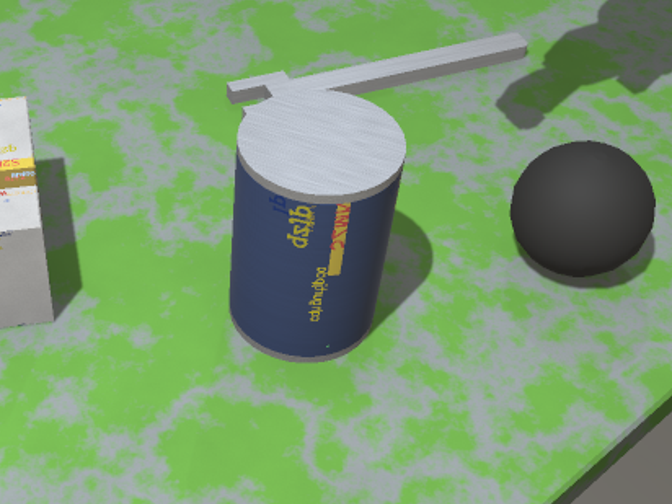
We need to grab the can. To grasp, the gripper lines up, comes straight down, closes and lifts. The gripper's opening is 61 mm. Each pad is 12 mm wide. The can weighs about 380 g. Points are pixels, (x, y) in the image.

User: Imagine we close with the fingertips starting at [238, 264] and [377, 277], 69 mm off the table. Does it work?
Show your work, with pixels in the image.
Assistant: Way in: clear.
The fingers overlap it by 41 mm from their tips.
They meet a corner or a slope.
That's too steep for friction to hold.
Answer: No
